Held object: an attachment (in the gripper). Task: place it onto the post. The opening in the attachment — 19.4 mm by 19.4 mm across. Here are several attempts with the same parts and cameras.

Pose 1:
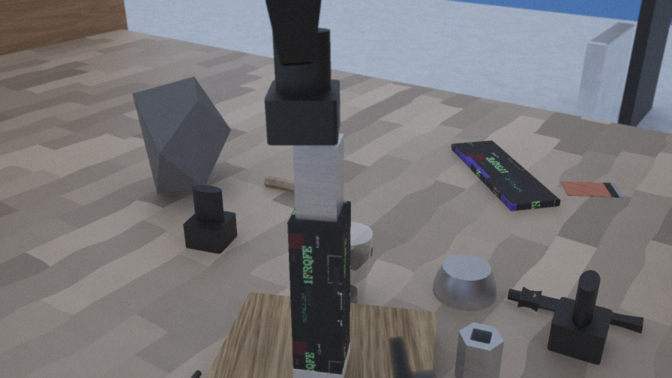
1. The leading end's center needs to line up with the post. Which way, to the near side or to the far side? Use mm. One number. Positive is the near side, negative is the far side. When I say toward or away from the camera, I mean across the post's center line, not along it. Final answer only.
-6.6

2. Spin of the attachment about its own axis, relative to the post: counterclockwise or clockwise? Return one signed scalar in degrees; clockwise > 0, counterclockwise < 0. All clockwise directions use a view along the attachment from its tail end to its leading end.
-7.9

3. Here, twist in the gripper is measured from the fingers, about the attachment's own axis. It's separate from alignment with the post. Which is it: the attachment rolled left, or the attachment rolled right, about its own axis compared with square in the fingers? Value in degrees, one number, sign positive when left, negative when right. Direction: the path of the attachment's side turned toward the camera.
9.9

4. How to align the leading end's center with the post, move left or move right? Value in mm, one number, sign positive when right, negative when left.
5.8

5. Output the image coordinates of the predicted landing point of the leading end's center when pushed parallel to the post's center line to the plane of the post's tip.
(305, 146)

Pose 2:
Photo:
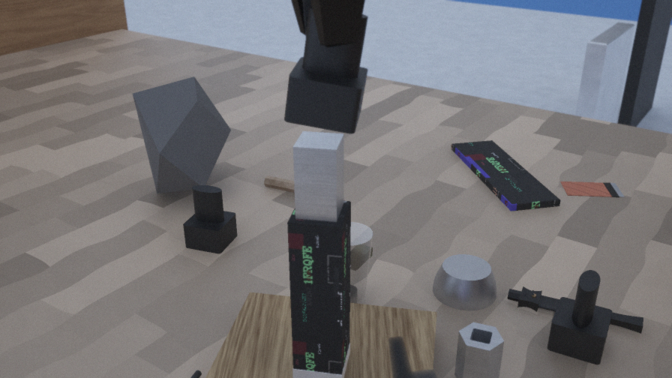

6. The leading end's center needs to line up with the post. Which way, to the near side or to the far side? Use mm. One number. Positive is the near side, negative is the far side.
-7.8

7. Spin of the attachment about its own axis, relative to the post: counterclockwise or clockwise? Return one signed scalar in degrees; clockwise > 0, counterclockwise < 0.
-3.1

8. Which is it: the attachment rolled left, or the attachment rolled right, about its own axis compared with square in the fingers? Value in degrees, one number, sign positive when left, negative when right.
28.6

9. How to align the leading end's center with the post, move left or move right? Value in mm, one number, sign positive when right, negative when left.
-2.1

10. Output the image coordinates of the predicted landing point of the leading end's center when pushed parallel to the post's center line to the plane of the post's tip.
(324, 147)
